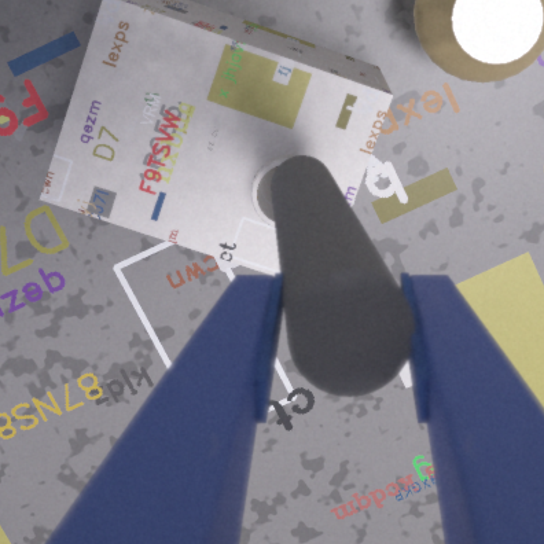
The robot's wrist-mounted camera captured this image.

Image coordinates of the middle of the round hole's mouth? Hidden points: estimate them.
(288,194)
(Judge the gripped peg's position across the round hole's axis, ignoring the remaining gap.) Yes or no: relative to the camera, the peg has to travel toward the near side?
No
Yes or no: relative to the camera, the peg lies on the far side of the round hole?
No
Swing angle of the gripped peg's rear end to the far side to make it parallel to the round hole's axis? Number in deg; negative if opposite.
7.7
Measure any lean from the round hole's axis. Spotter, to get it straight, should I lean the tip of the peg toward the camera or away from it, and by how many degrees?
Toward the camera, 7.7°
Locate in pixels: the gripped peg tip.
(302,186)
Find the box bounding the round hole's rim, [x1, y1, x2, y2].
[256, 164, 319, 225]
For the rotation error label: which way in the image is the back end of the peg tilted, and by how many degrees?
Right, 3.8°
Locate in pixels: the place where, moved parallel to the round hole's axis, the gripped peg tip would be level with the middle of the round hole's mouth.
(303,163)
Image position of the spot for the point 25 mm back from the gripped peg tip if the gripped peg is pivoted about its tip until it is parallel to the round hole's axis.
(299,223)
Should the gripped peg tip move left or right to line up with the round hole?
Left
